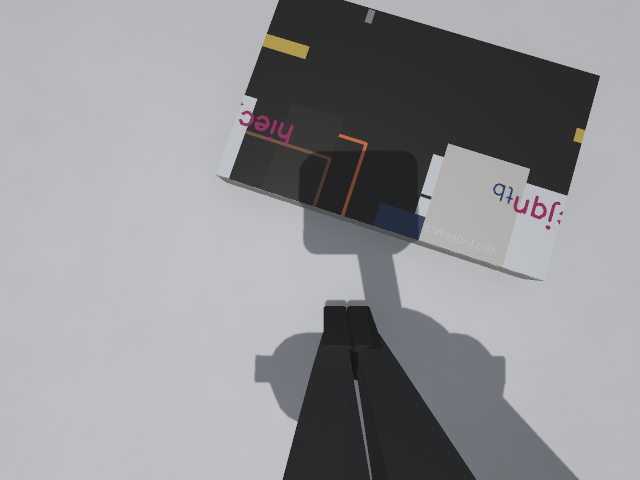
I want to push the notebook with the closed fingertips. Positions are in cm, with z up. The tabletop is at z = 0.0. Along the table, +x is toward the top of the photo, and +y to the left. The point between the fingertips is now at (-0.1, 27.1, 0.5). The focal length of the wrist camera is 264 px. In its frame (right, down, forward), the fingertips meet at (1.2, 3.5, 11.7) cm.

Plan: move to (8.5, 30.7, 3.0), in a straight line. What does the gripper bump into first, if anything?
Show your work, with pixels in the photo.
Path of the gripper's tip: (346, 319) to (254, 100)
Height above the table: 0.5 cm to 3.0 cm
Nothing is in the way.
Answer: Nothing

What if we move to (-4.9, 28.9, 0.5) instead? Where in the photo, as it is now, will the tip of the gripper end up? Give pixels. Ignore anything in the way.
(304, 433)

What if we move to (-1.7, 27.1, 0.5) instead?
(346, 357)
